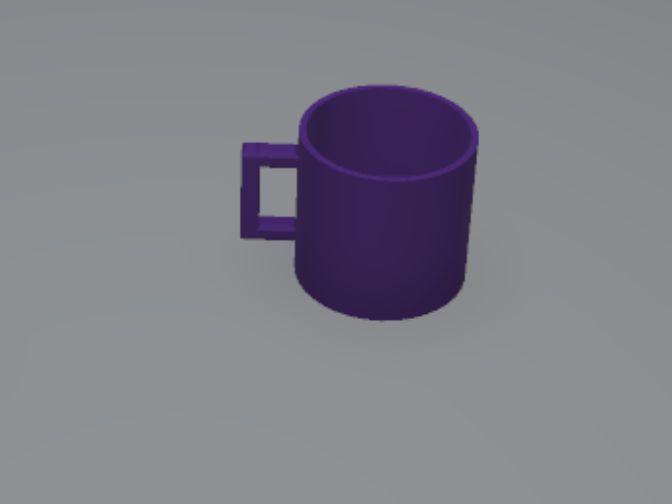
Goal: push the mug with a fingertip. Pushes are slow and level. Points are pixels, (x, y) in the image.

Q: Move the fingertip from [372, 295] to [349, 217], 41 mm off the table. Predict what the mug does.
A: It slides, and turns clockwise by about 15° (seen from above).
